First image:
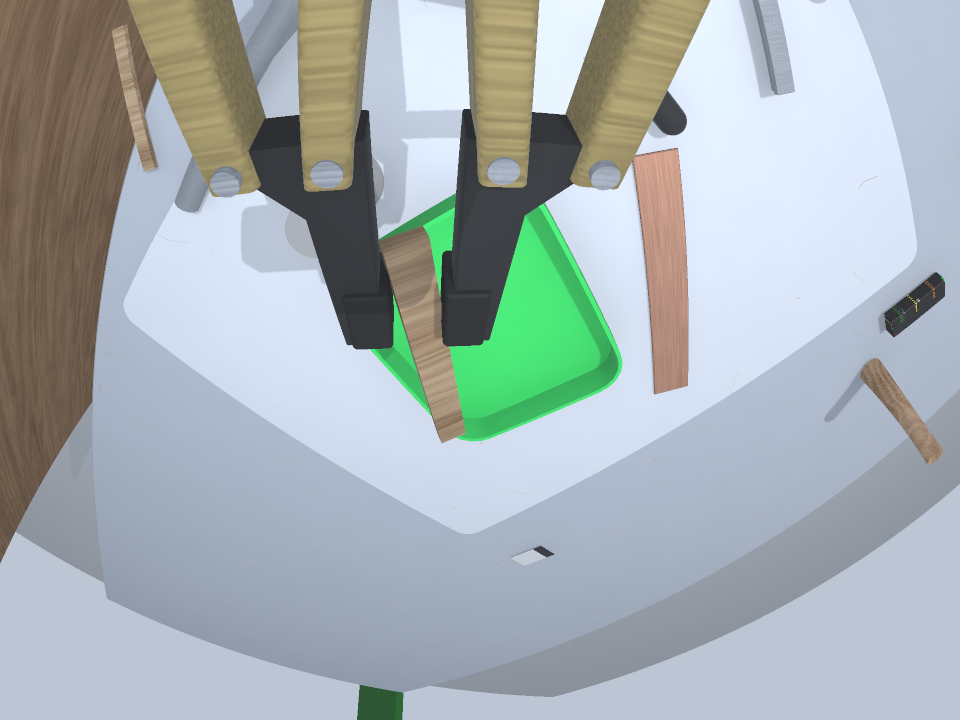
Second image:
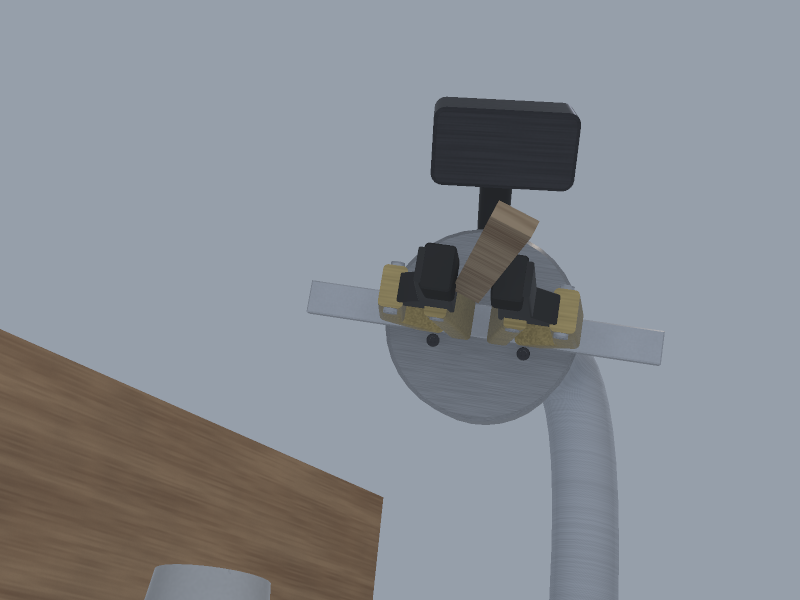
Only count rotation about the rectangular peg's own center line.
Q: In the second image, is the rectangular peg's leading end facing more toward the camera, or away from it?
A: Toward
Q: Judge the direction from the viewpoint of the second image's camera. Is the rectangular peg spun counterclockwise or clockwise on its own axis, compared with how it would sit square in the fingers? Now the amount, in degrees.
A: Clockwise, 19 deg
